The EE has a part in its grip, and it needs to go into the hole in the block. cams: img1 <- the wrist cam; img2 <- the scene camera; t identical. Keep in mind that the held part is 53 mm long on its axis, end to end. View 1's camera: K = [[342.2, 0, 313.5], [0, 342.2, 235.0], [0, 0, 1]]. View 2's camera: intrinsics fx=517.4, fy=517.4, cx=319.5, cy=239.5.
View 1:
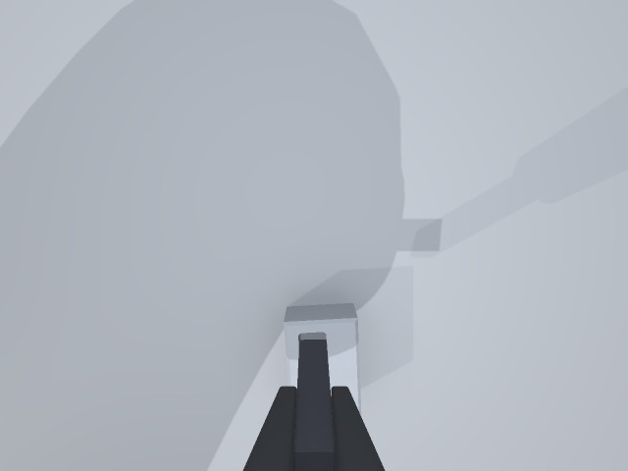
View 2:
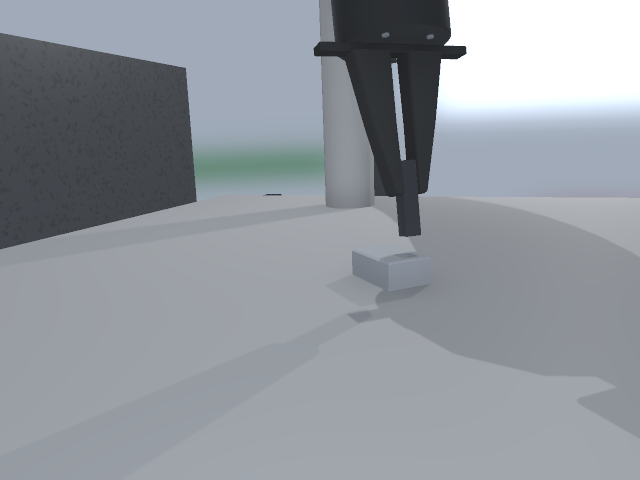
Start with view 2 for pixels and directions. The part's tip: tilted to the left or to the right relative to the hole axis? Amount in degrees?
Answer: 5° right

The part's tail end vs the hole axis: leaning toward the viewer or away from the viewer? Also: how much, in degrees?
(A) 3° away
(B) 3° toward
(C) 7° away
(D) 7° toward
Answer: C

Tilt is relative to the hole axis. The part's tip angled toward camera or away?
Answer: toward

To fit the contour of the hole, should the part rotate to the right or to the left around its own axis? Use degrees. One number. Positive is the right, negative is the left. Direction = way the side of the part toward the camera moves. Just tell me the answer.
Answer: 3

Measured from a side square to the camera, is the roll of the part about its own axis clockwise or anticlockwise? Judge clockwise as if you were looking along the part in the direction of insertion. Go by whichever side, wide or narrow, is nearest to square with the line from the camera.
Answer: anticlockwise

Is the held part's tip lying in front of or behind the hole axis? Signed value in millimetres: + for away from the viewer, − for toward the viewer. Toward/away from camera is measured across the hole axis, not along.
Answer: -5

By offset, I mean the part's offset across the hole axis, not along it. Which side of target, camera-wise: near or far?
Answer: Near.

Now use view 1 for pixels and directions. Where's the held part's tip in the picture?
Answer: (313, 350)

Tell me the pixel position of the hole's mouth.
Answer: (312, 345)

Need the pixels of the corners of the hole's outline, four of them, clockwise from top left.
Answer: (297, 333), (326, 331), (327, 357), (299, 359)

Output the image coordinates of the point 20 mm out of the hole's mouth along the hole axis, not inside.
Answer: (312, 368)

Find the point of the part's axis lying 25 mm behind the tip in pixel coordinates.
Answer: (313, 393)

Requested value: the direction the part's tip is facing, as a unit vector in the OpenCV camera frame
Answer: [-0.01, -0.32, 0.95]

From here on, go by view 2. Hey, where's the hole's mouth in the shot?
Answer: (405, 255)

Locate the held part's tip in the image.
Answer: (410, 235)

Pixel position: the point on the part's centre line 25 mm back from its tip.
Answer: (407, 200)

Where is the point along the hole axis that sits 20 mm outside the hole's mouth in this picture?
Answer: (405, 228)

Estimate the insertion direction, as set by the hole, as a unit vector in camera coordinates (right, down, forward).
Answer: [0.03, 0.98, 0.20]

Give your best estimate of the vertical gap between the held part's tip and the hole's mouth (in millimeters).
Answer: 16

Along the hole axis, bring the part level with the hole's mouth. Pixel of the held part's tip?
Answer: (410, 257)

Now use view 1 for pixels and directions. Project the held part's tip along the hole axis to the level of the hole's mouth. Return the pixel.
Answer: (313, 334)
